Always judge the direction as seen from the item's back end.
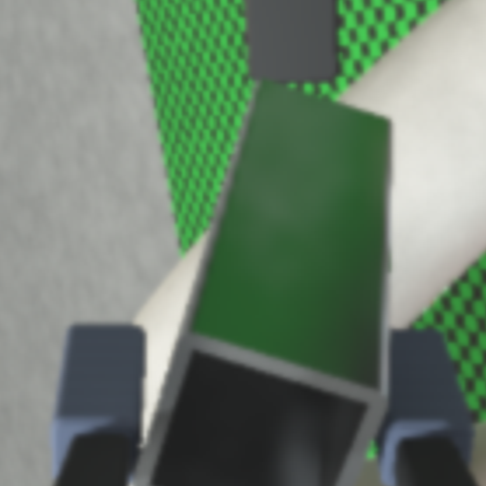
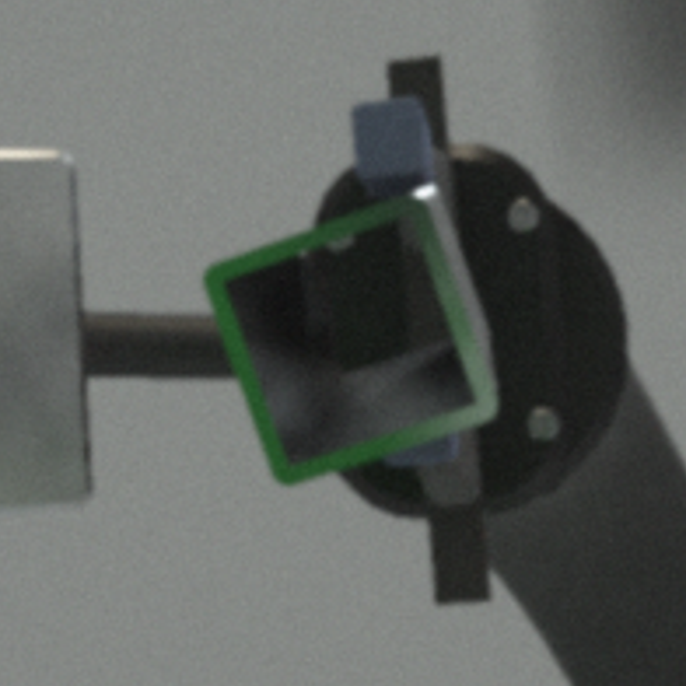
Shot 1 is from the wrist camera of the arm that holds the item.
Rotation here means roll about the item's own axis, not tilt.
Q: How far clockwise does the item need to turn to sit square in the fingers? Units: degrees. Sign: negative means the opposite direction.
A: -14

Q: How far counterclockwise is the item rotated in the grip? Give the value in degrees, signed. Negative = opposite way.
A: -14

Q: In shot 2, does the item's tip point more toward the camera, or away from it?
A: Toward
